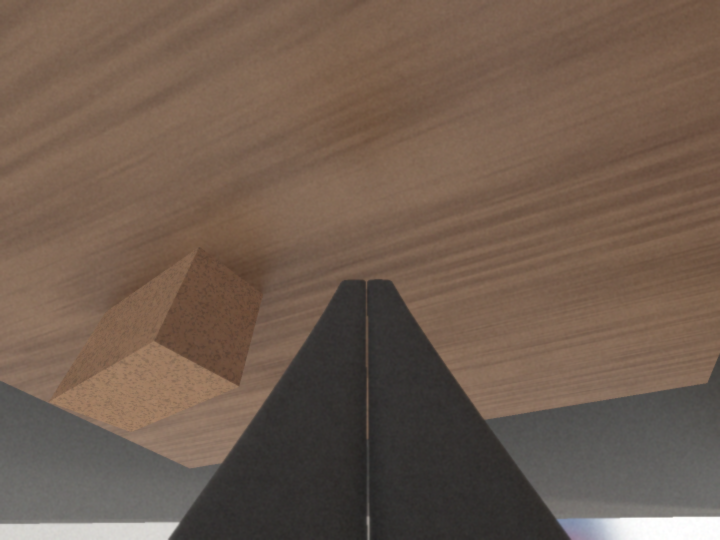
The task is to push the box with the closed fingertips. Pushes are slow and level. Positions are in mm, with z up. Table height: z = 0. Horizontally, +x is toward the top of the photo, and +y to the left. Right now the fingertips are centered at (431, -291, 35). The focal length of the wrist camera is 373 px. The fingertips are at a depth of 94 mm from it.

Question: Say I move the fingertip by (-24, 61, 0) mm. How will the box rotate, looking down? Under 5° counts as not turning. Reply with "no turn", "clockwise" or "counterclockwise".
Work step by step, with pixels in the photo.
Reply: The push goes from (366, 288) to (162, 342).
In the photo, it goes mostly left.
The center of mass is at (163, 344). Projected to the push's height, it's at (146, 381).
The push's line passes above the center of mass.
Pushing left, above the center of mass, turns it counterclockwise.
Answer: counterclockwise

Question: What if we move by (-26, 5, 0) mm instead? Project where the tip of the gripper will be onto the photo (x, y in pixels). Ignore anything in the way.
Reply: (349, 346)
